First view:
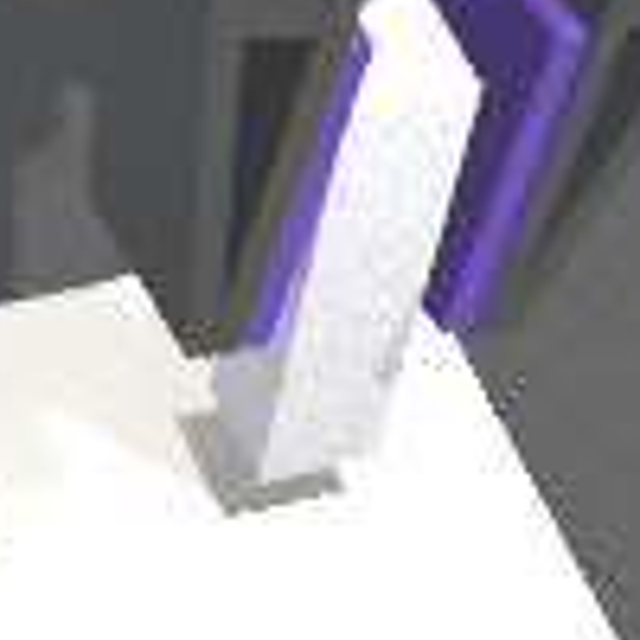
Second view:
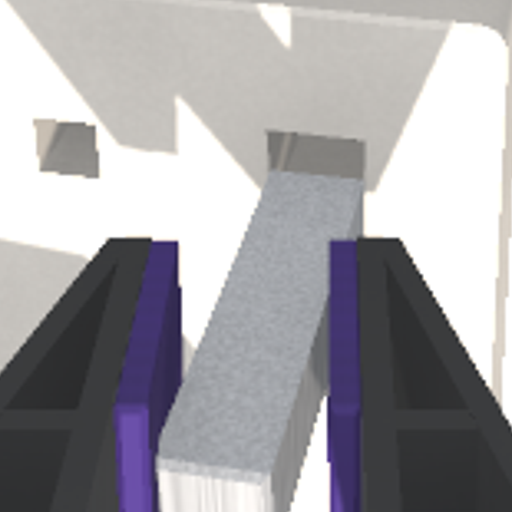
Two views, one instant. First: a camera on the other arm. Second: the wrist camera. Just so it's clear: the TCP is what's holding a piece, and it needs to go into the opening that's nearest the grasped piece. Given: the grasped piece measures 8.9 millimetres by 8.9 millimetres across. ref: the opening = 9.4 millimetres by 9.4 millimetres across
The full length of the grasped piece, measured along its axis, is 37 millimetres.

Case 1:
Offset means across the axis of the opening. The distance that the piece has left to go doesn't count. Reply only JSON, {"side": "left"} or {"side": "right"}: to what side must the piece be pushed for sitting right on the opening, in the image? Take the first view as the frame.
{"side": "left"}
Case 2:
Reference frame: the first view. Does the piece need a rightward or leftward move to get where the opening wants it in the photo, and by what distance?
Leftward, 1.5 mm
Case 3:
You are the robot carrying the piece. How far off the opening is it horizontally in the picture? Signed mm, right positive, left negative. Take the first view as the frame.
+1.5 mm
